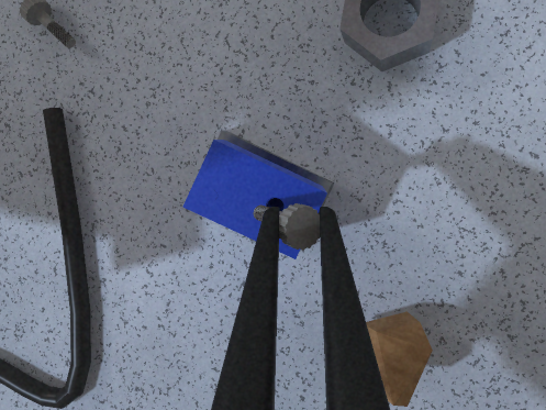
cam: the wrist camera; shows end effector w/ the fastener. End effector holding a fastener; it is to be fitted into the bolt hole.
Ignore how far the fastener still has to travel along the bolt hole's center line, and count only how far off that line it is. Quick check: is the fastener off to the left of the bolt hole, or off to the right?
It's off to the left.
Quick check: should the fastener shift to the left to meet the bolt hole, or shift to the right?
It should shift to the right.
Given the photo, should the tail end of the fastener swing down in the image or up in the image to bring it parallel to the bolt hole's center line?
Up
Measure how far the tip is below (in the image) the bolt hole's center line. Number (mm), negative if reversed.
1.2
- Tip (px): x=260, y=212
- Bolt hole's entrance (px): x=275, y=206
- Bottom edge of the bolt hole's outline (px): x=275, y=214
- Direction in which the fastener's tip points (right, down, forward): [-0.53, -0.11, 0.84]
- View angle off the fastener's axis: 29.3°
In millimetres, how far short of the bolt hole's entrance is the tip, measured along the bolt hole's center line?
Unclear from nearly end-on: about 0 to 11 mm. A side view would help.
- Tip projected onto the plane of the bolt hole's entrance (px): x=260, y=211
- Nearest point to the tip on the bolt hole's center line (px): x=275, y=207
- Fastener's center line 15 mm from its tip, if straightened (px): x=255, y=222
